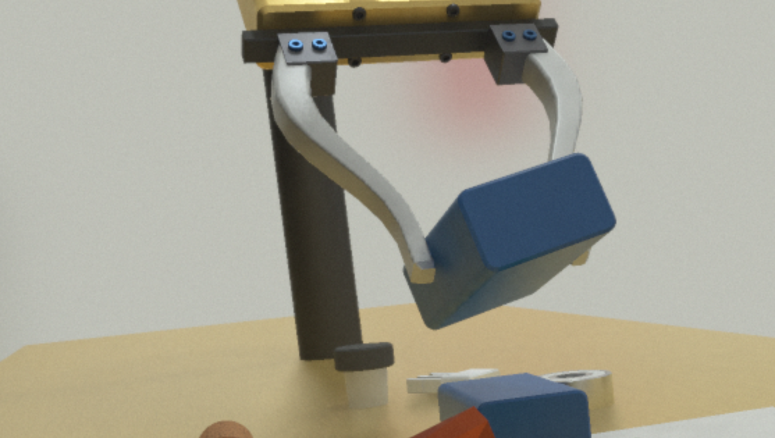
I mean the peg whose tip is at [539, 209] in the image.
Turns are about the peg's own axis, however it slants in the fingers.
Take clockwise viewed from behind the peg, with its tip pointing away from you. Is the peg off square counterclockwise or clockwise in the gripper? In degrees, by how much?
Clockwise, 13°
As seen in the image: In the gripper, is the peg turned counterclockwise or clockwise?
Counterclockwise
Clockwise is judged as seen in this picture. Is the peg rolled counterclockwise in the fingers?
Yes
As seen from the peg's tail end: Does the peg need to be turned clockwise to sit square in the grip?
No
